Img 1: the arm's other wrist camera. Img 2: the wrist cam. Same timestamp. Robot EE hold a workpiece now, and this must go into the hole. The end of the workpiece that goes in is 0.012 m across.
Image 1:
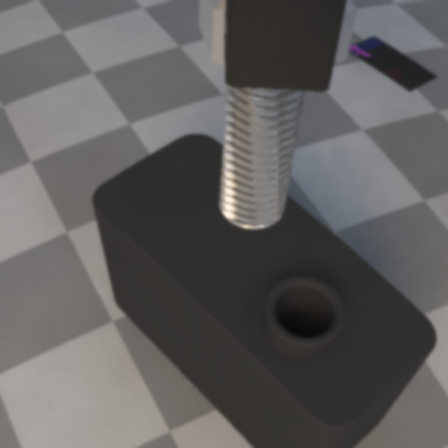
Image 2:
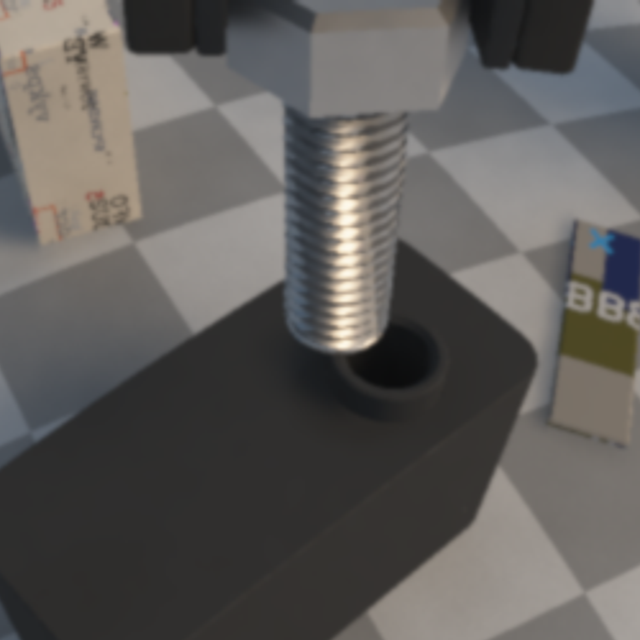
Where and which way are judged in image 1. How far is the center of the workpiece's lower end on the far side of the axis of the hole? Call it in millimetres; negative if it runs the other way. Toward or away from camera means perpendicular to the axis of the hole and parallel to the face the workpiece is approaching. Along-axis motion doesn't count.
7

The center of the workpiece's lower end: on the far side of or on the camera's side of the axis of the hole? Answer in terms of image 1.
far side

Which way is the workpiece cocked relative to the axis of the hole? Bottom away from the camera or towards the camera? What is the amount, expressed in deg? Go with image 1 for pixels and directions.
towards, 2 deg

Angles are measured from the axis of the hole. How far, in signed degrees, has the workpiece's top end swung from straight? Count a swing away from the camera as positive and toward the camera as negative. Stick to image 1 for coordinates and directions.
+2°

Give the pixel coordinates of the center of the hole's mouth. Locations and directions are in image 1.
(305, 309)

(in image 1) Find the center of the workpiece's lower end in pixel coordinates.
(251, 206)

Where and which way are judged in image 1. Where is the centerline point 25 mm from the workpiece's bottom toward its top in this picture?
(264, 100)

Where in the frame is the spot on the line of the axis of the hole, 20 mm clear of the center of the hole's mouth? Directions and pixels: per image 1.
(322, 251)

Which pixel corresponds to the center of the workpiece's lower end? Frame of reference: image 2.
(335, 318)

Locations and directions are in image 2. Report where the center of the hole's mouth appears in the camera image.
(389, 350)

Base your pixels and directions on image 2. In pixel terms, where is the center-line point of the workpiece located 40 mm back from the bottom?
(350, 24)

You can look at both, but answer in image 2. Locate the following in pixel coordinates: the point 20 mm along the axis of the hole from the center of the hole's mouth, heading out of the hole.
(408, 251)

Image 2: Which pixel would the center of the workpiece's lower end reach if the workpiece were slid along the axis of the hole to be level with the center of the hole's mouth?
(323, 418)

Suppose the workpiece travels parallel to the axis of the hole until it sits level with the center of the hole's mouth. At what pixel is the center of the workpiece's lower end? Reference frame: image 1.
(244, 269)
